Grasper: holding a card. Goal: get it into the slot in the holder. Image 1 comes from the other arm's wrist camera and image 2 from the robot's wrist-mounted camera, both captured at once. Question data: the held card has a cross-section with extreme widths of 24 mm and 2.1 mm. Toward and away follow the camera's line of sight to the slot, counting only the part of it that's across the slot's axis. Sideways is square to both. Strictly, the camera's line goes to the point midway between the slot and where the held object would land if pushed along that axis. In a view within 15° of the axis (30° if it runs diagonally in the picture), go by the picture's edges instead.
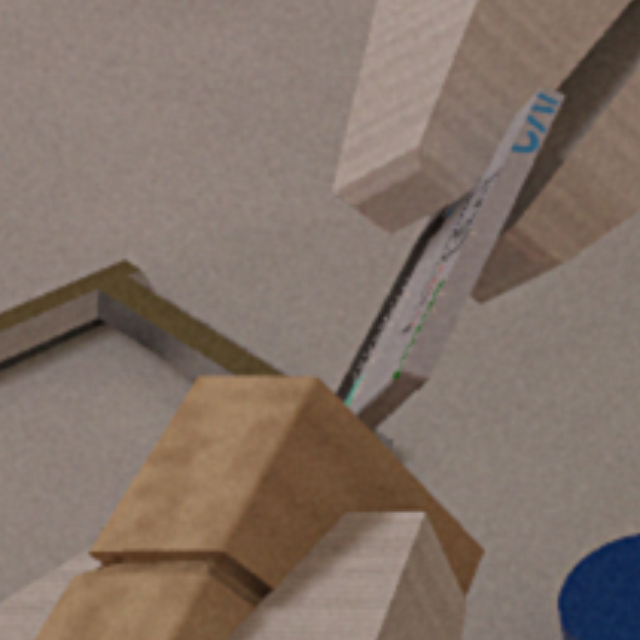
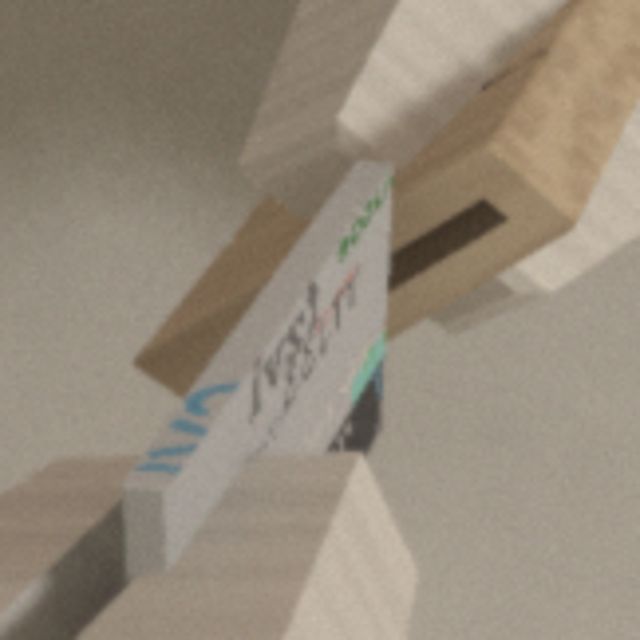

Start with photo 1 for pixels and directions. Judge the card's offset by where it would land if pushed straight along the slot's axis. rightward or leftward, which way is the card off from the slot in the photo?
leftward

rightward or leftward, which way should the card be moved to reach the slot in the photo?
rightward

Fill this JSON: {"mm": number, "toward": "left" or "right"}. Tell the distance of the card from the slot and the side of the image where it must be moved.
{"mm": 1, "toward": "right"}

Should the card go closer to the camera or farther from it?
Farther

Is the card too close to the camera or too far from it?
Too close

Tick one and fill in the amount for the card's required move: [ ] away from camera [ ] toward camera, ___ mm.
Away from camera, 2 mm
